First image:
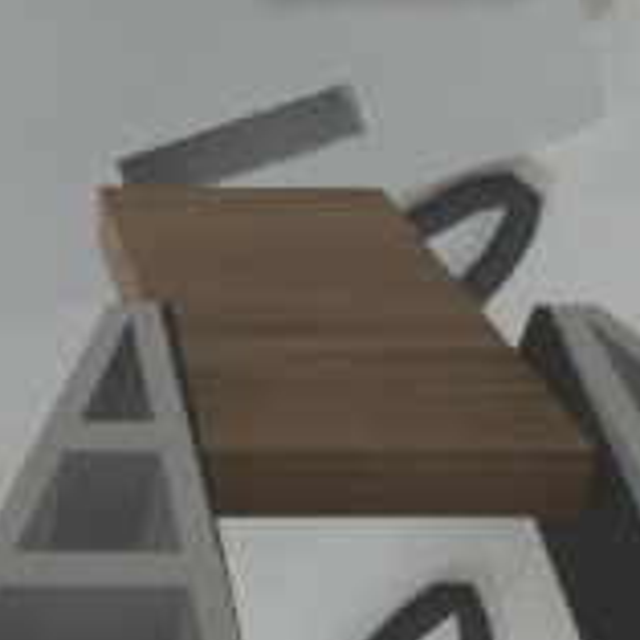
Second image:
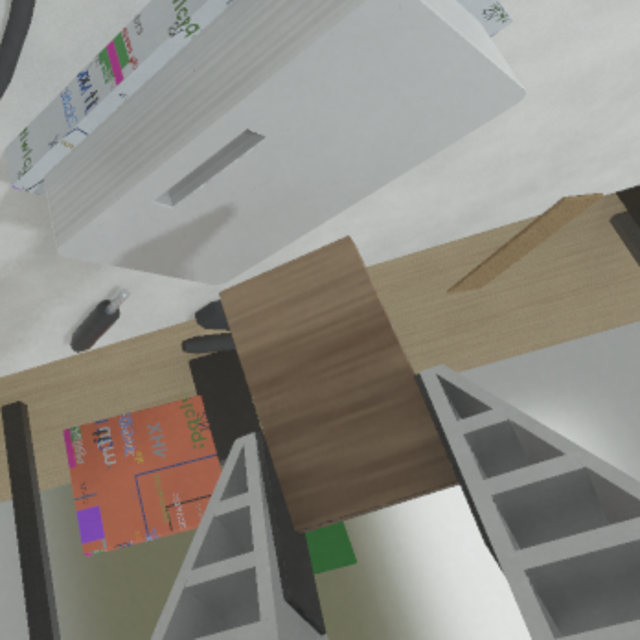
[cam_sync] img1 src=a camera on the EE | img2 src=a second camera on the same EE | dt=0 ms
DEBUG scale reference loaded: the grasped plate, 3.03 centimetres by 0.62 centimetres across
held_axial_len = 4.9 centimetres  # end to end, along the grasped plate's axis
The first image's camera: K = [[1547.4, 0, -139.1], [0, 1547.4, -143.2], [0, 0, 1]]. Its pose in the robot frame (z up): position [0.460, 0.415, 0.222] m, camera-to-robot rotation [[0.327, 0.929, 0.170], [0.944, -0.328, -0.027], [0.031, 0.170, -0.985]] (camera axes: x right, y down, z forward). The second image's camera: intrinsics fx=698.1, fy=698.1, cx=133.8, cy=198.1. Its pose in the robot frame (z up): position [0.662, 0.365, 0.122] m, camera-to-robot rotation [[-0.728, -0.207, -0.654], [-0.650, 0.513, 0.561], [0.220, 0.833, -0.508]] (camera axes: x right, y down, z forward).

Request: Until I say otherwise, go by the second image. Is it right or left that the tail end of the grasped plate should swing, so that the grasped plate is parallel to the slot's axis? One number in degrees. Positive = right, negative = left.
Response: -1
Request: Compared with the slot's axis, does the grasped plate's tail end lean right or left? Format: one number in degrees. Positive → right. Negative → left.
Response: 1
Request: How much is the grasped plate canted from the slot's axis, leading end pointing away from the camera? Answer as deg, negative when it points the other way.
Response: 2
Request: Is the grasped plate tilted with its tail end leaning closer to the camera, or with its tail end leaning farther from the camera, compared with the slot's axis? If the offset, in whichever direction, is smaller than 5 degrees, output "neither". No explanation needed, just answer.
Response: neither
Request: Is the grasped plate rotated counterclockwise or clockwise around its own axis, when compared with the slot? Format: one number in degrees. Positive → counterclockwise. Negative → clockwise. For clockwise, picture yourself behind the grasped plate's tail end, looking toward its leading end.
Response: -19
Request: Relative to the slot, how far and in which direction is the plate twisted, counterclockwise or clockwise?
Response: It's twisted 19° clockwise.
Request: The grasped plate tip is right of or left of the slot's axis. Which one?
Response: Right
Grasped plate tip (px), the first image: [237, 212]
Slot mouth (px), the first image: [243, 146]
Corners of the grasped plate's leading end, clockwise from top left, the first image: [98, 185], [379, 186], [375, 239], [96, 238]
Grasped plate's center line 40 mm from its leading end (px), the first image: [358, 419]
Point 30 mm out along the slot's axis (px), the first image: [320, 245]
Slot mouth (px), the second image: [207, 171]
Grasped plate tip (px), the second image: [286, 268]
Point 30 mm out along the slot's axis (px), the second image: [245, 285]
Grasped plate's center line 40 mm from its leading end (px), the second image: [359, 456]
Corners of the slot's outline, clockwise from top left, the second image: [153, 202], [247, 129], [266, 138], [173, 208]
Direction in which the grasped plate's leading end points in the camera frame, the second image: [-0.22, -0.81, 0.54]
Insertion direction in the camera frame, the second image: [-0.22, -0.83, 0.51]
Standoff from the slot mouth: 29 mm
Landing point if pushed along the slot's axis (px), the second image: [245, 161]
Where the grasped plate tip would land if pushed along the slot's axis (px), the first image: [176, 122]
